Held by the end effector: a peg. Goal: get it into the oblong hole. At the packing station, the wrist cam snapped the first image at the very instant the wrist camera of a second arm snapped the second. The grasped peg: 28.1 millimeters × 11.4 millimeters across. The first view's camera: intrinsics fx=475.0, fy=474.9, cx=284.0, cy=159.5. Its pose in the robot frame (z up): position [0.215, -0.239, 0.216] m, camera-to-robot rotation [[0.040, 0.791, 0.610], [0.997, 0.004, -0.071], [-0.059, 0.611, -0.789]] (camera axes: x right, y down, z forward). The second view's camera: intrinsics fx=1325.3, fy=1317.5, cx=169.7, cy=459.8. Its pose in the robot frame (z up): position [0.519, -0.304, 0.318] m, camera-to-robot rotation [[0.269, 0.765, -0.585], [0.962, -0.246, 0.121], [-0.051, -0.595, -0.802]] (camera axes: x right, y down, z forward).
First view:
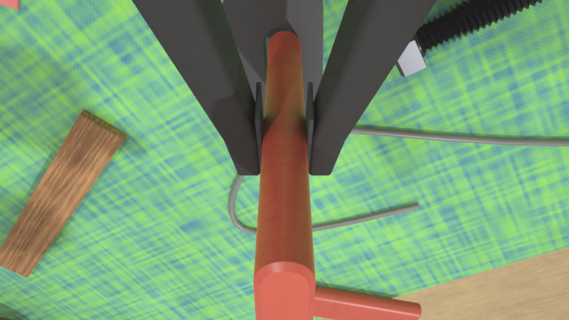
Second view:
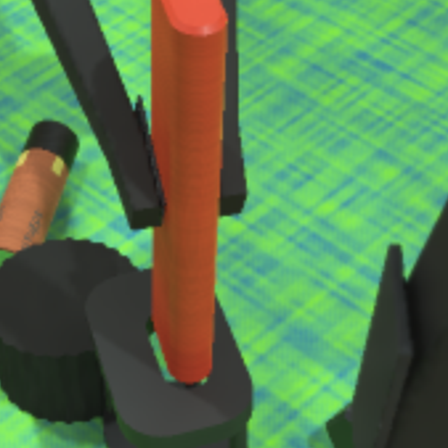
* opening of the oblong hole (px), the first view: (281, 65)
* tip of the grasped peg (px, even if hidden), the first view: (284, 66)
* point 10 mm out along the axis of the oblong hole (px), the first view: (279, 77)
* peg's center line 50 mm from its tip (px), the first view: (284, 145)
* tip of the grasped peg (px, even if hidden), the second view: (181, 346)
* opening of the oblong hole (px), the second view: (177, 347)
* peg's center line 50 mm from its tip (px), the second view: (184, 201)
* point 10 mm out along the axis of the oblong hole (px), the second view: (175, 322)
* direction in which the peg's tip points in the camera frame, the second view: [-0.01, 0.61, 0.79]
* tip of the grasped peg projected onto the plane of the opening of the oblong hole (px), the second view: (181, 347)
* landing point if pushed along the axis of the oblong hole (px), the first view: (284, 65)

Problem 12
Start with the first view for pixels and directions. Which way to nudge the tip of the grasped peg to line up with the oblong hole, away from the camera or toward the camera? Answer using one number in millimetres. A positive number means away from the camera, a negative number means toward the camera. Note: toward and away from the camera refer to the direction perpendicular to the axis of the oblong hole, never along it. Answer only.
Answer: -0.1

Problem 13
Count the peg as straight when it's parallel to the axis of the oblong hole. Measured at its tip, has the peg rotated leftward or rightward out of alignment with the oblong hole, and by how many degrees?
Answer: Leftward, 3.3°

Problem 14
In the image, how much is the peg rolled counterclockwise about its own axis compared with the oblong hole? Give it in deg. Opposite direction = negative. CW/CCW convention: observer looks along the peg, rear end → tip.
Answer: -2.3

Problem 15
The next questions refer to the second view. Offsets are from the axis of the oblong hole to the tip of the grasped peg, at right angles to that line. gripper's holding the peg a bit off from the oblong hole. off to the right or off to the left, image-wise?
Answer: to the right

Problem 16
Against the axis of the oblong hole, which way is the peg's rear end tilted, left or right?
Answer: right

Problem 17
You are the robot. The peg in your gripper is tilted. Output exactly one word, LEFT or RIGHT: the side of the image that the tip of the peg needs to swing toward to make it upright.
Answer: RIGHT
